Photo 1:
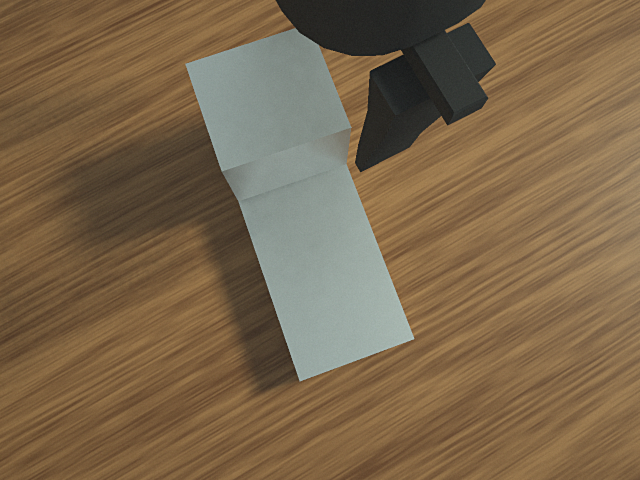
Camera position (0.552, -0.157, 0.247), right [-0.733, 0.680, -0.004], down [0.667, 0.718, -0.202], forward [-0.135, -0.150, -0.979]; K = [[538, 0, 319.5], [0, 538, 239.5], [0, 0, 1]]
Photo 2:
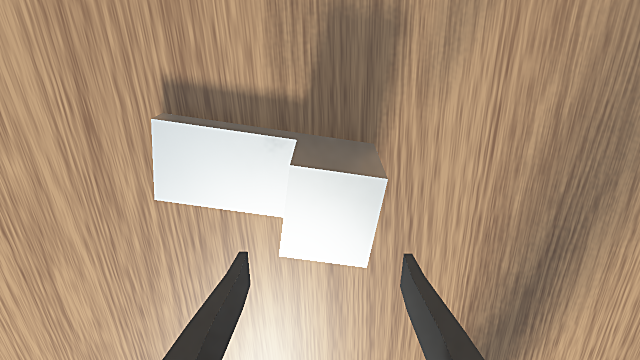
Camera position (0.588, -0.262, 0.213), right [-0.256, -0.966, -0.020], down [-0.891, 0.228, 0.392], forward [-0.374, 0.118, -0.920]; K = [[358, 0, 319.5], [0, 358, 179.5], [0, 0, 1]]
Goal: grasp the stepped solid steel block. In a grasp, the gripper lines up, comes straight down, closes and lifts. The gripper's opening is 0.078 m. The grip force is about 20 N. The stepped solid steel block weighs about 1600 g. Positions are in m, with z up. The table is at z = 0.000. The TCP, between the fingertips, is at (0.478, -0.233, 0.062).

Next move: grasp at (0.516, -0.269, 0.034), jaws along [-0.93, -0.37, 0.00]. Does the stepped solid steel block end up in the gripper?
No
